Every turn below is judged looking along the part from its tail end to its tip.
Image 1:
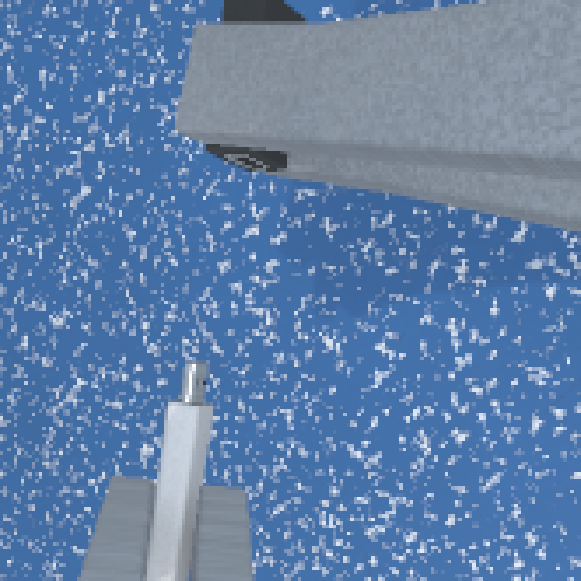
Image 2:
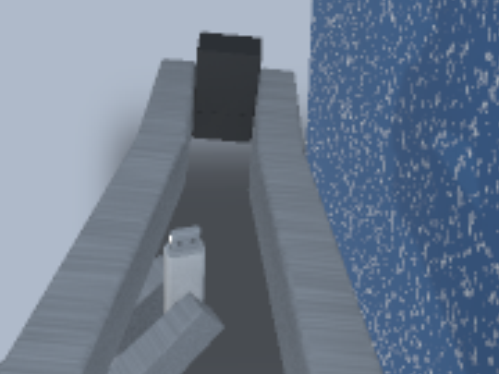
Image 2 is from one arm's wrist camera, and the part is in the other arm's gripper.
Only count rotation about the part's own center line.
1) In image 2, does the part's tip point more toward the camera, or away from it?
toward
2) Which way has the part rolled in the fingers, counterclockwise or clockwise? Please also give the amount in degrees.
17 deg counterclockwise
